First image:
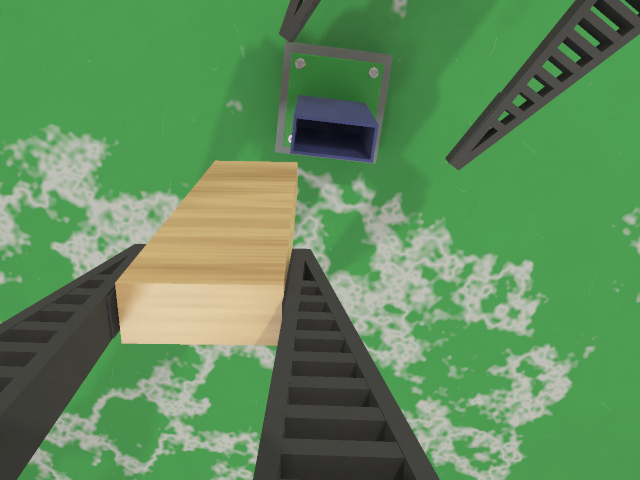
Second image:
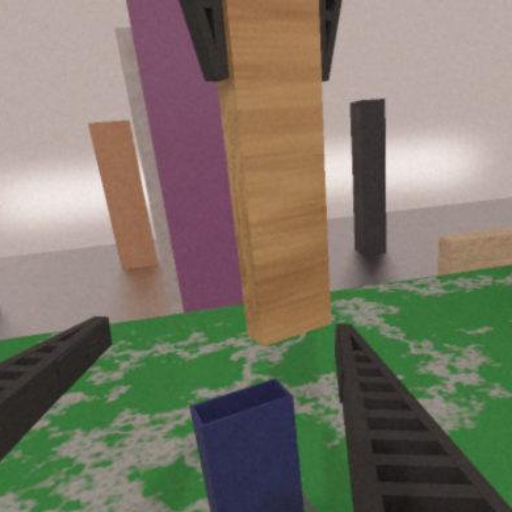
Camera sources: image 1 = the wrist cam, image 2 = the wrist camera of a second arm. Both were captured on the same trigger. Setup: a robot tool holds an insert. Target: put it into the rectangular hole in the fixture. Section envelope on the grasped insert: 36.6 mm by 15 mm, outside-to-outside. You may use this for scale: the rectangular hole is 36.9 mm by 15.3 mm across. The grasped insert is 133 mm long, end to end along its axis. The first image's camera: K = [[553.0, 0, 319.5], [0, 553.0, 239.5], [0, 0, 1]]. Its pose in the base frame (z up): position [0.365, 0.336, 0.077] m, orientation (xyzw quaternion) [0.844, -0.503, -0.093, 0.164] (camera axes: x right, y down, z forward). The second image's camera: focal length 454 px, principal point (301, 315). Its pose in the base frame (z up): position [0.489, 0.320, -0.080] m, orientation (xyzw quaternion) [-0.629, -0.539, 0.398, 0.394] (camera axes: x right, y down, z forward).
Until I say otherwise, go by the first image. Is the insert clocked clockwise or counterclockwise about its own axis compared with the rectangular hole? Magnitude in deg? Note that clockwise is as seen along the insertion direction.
5 degrees counterclockwise
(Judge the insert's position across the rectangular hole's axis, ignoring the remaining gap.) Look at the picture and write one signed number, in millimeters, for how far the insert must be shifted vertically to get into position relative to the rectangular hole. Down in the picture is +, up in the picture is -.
-13.9 mm
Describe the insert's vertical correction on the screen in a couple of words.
Move it up
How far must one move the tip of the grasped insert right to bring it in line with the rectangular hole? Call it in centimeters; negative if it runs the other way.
3.53
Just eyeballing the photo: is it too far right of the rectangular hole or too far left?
It's too far left.
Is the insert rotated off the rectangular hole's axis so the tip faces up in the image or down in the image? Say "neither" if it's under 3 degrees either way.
neither
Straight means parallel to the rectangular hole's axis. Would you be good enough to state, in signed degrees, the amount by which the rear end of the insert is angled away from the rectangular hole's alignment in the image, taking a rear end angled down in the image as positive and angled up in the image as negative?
-2°
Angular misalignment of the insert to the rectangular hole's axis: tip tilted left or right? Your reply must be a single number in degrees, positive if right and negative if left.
0
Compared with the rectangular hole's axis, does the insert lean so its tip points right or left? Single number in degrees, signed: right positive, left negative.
0
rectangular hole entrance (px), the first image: (334, 139)
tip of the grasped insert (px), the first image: (256, 177)
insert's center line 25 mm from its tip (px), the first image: (251, 192)
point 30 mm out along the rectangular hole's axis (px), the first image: (336, 153)
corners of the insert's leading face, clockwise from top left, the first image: (215, 160), (297, 162), (297, 194), (216, 193)
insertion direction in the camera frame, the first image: [-0.01, -0.37, 0.93]
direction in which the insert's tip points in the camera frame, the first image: [-0.02, -0.33, 0.94]
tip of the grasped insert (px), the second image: (290, 329)
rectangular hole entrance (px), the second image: (241, 400)
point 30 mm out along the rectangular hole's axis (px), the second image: (231, 335)
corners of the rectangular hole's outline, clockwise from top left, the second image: (193, 406), (273, 380), (288, 395), (203, 424)
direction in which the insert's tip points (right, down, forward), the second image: [0.06, 0.91, 0.40]
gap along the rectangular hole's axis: 1.75 cm
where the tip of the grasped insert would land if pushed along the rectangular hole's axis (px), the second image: (293, 362)
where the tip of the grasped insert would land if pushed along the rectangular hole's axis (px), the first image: (260, 168)
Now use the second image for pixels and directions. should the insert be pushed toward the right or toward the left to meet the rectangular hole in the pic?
toward the left
